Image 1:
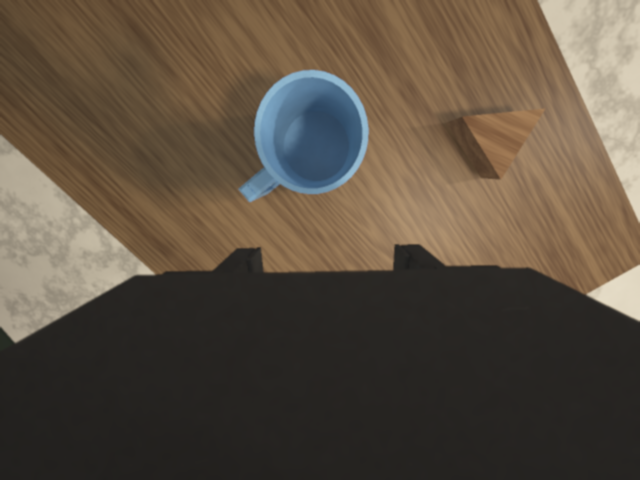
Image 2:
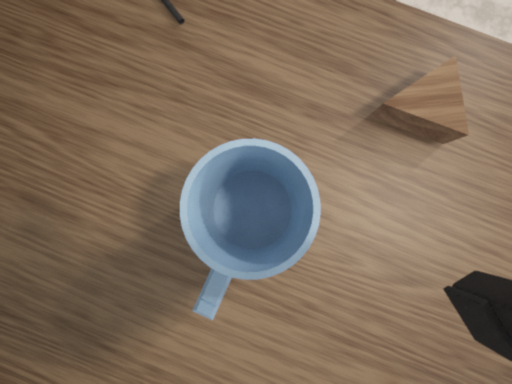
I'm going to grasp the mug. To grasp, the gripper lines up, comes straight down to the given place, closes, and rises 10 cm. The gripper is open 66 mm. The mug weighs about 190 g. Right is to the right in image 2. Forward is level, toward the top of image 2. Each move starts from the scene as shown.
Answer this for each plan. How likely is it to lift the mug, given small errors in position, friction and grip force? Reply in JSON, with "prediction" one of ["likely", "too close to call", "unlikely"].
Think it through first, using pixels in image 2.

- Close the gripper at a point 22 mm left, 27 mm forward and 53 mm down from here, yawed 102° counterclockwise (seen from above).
Open fingertips: (241, 209) and (329, 304)
Their height above the table: 83 mm
Way in: clear.
The fingers overlap it by 8 mm from their tips.
Width at the pads: 5 mm
Once gripped, the pads press on it about 5° from head-on.
Weight: about 190 g
Center of mass: (247, 217), 30 mm horizontally from the middle of where it's gripped
The pads can hold that.
Answer: {"prediction": "likely"}

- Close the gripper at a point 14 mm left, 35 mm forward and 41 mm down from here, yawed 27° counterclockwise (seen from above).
Open fingertips: (267, 303) and (340, 184)
Their height above the table: 96 mm
Way in: clear.
Between the pads: nothing. They close 5 mm short of it.
Answer: {"prediction": "unlikely"}
